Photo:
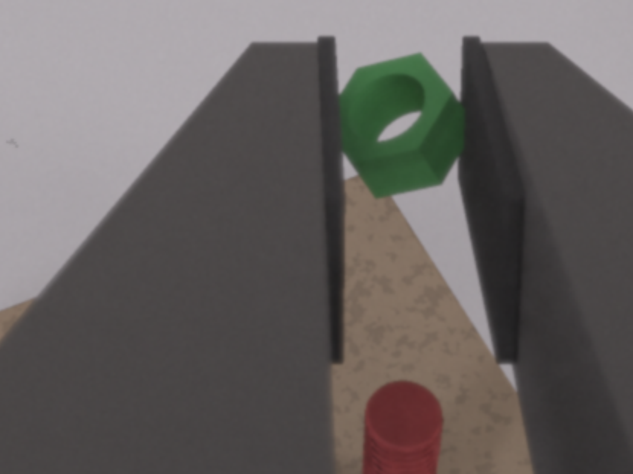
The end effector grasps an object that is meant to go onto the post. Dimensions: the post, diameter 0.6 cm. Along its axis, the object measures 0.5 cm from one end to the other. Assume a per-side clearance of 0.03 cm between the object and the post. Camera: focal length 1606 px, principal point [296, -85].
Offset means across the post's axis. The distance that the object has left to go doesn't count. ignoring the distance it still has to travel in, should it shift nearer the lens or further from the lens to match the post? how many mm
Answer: nearer the lens, 18.6 mm

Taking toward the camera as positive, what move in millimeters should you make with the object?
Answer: 18.6 mm

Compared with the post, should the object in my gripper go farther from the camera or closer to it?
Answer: It should go closer to the camera.

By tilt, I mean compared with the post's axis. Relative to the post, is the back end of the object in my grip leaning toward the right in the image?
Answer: No

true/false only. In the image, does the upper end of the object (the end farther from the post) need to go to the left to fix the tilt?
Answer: false

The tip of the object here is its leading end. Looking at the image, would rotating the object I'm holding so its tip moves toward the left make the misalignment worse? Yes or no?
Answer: No
